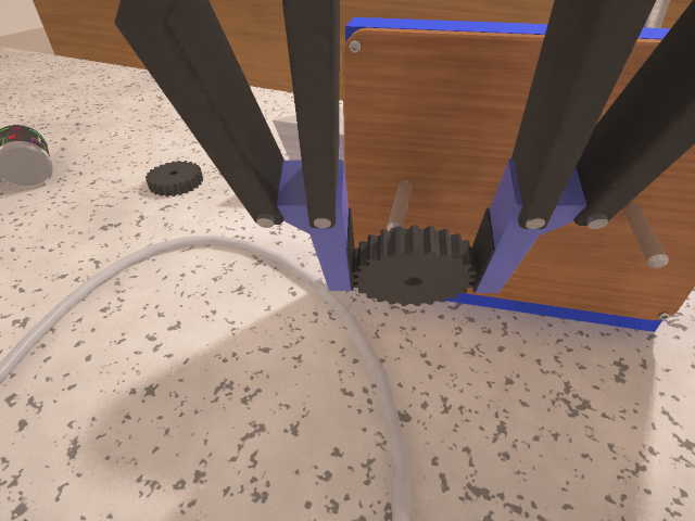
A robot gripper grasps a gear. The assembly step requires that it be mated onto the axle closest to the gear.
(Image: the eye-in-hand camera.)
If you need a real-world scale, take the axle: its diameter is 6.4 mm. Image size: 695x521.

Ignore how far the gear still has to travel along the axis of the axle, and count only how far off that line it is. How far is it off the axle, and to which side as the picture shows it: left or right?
8.7 mm to the right
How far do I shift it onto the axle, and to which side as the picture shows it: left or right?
8.7 mm to the left
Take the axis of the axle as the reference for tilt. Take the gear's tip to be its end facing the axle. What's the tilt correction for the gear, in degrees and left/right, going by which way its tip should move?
11° right
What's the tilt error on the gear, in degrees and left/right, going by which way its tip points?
11° left
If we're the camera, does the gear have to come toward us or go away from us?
away from us
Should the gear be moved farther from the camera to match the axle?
Yes
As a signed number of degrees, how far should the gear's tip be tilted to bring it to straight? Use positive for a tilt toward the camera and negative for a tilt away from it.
-21°
